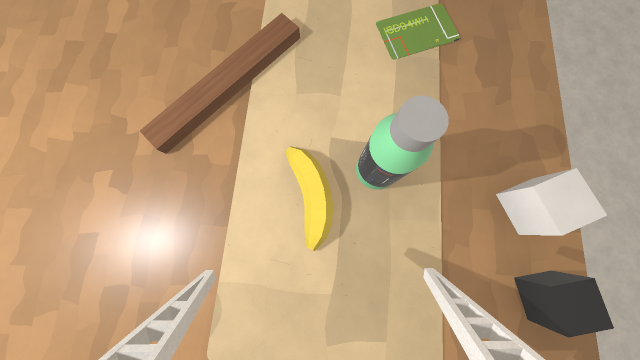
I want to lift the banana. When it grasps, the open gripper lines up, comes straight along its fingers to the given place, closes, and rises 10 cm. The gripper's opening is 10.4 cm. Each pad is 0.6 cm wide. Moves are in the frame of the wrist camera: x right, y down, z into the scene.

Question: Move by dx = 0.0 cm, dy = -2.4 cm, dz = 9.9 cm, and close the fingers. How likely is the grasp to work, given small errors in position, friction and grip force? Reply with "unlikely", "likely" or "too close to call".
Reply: too close to call

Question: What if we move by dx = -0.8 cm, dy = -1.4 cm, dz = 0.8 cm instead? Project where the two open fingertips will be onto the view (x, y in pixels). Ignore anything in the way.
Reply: (206, 243) and (403, 241)

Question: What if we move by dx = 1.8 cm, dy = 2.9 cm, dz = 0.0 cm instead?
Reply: (251, 333) and (461, 331)
